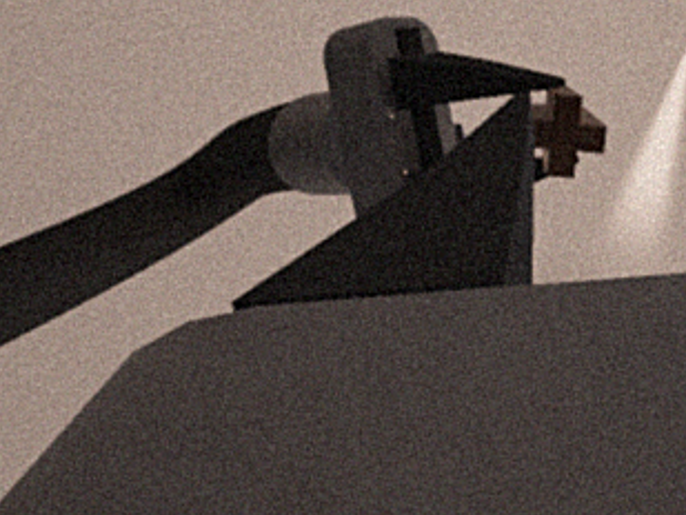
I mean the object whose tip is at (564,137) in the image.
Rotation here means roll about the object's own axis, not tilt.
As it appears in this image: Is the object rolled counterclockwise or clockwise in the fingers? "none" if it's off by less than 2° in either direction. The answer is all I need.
clockwise
